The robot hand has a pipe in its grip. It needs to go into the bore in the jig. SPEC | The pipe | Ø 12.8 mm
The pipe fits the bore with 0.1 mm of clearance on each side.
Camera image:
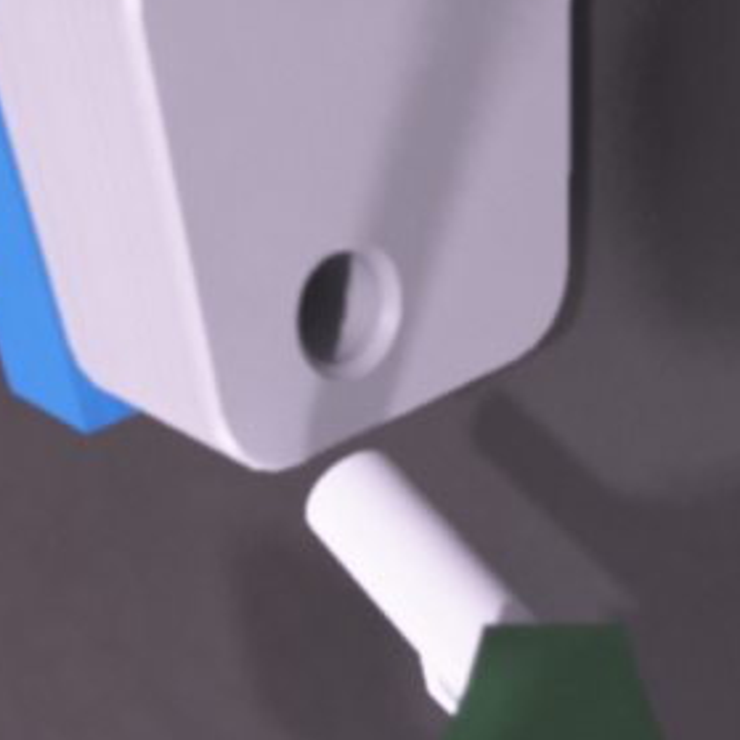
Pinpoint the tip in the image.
(351, 493)
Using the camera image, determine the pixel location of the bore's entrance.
(350, 312)
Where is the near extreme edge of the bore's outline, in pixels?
(311, 291)
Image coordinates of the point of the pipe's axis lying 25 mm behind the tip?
(472, 630)
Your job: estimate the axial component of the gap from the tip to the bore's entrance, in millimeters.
3.9 mm
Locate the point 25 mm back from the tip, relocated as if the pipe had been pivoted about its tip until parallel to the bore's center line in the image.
(497, 568)
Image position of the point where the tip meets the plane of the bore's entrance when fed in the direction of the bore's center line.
(330, 482)
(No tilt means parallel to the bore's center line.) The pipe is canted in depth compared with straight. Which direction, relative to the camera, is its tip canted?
Toward the camera
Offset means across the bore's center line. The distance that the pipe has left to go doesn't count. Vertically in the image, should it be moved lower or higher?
Higher
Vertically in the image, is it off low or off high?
Low
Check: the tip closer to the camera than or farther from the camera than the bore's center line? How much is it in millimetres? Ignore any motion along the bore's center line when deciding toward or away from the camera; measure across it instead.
farther, 7.3 mm
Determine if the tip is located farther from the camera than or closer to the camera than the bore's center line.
farther
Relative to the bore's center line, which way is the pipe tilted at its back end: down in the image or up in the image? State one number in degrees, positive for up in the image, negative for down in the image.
-19
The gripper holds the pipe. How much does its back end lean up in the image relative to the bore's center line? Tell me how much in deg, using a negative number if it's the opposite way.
-19
